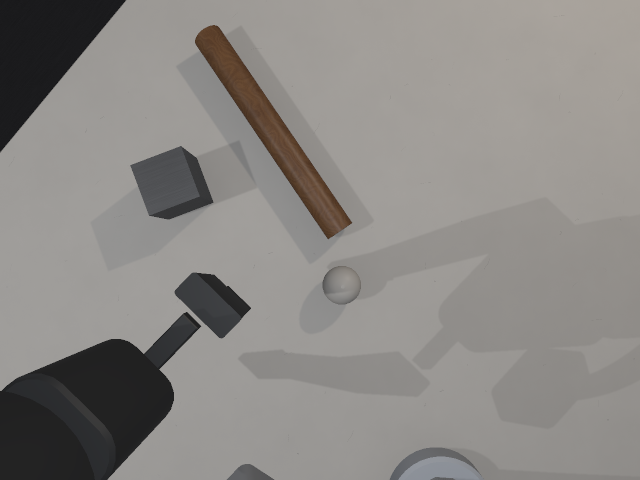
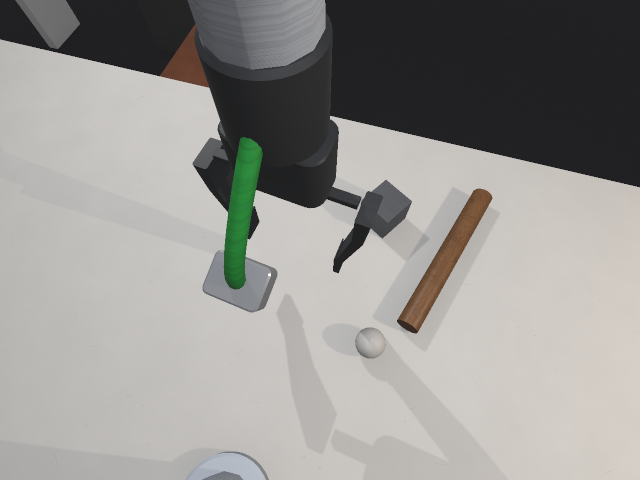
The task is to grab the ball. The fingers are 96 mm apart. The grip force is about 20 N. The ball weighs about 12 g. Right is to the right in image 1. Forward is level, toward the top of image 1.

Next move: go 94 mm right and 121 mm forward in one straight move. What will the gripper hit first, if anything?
Nothing
